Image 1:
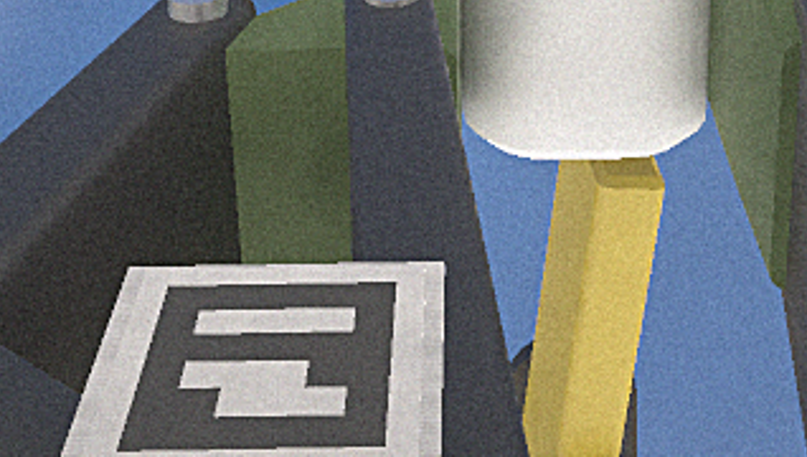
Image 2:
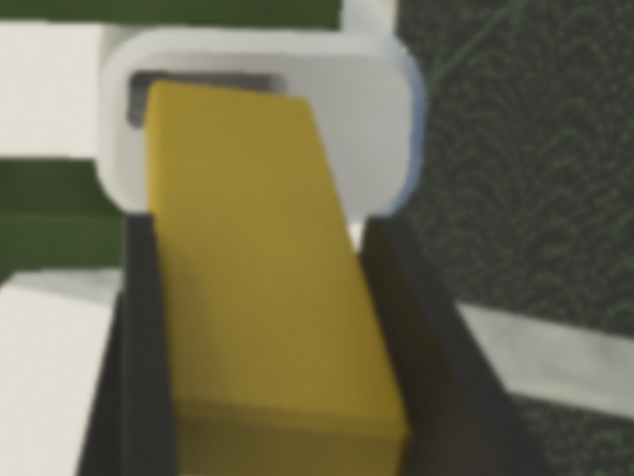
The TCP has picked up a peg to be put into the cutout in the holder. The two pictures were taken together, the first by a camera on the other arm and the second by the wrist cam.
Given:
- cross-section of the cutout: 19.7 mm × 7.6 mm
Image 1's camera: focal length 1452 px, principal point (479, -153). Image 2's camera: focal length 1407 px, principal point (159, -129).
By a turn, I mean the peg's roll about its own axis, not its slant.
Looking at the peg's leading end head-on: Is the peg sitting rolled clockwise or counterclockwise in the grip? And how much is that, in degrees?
Counterclockwise, 5.8°
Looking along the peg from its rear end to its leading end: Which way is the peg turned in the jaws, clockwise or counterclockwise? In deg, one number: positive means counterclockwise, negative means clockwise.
-5.8
